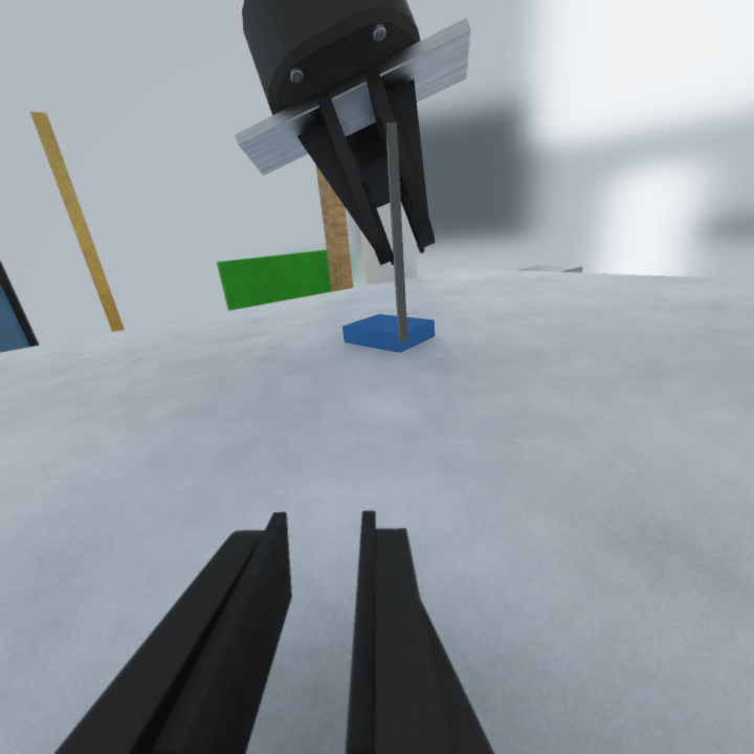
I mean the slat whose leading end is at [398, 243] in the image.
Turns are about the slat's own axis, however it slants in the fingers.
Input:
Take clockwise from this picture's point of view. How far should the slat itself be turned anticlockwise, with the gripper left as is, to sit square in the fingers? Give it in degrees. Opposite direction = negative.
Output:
17.0
